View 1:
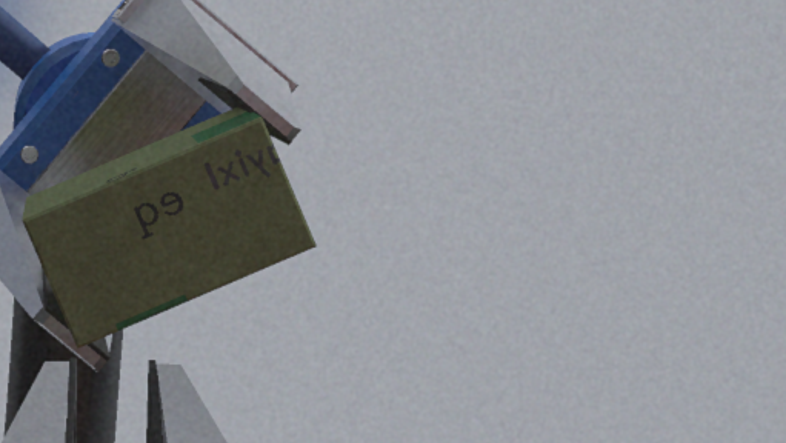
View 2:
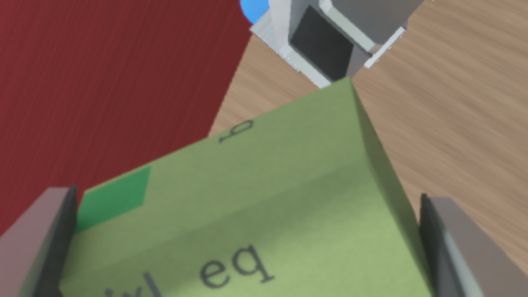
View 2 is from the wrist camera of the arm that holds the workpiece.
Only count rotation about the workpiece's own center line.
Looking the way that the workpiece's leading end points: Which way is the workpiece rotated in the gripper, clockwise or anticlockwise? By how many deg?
Anticlockwise, 27 deg
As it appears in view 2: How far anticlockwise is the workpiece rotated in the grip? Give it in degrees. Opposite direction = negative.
27
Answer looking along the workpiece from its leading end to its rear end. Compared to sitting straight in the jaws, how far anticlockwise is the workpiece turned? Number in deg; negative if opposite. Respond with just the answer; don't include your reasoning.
-27
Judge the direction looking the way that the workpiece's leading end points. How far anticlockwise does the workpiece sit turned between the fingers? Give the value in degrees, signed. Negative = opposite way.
27
